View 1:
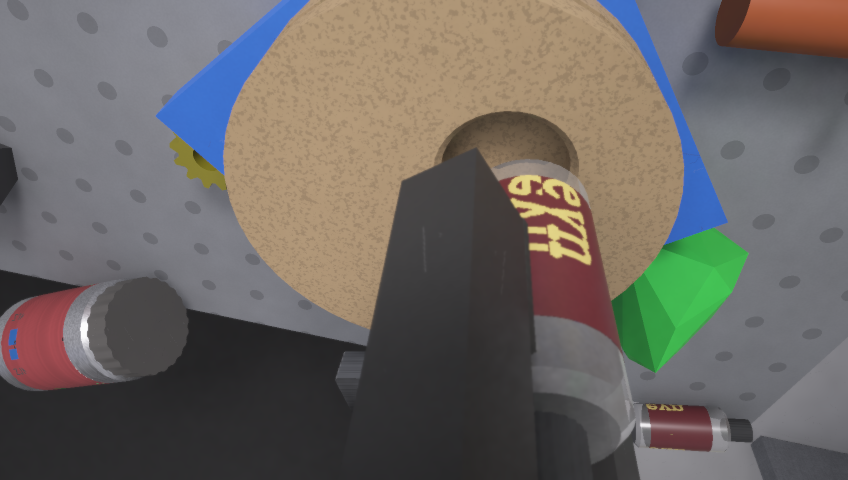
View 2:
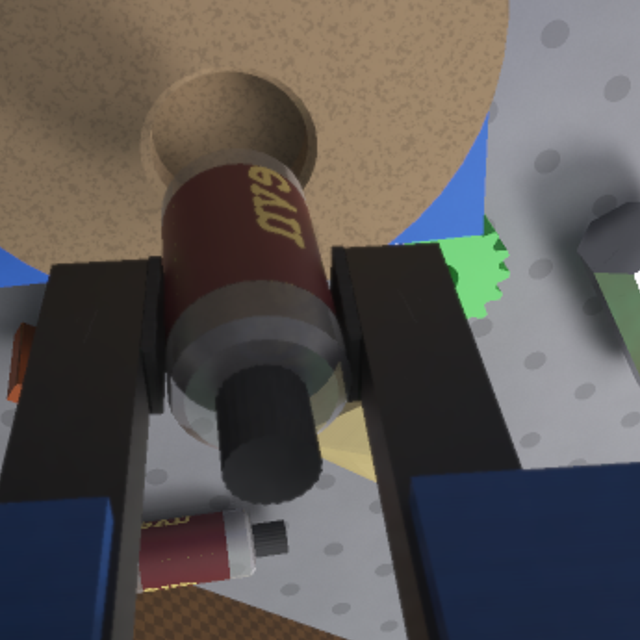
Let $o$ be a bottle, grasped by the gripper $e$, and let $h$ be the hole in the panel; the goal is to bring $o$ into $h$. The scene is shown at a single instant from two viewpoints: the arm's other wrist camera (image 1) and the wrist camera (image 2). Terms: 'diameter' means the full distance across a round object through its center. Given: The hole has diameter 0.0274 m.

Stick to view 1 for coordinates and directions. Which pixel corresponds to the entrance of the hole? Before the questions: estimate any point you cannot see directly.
(504, 175)
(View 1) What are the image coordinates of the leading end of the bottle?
(524, 205)
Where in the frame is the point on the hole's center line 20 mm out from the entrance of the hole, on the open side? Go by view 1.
(506, 241)
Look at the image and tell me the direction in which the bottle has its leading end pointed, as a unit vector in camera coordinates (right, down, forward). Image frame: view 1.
[0.11, -0.66, 0.74]
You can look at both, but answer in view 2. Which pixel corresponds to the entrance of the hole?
(229, 150)
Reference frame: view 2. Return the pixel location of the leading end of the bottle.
(233, 206)
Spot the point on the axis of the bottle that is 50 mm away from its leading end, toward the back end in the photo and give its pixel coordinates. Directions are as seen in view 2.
(264, 418)
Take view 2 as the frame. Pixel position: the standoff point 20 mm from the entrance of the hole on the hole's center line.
(231, 210)
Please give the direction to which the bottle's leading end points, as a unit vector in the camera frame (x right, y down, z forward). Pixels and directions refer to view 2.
[-0.12, -0.60, 0.79]
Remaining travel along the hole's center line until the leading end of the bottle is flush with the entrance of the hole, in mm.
12.3 mm
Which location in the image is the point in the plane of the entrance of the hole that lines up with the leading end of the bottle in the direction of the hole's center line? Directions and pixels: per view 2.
(231, 170)
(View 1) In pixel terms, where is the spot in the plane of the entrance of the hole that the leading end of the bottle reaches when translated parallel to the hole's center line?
(521, 167)
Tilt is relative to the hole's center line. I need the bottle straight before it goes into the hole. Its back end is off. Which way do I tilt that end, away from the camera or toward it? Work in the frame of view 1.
Away from the camera.
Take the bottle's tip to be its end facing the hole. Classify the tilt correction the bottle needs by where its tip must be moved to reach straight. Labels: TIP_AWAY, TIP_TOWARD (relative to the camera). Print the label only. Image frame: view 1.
TIP_TOWARD
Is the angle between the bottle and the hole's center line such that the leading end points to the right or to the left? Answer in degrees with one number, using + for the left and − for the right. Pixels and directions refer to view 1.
-1
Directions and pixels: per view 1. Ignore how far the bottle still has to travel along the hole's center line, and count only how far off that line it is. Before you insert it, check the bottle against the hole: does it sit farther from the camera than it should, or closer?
Closer
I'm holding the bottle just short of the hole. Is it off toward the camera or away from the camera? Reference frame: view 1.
It's off toward the camera.
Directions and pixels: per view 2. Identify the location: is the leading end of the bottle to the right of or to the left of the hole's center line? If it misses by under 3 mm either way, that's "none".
none
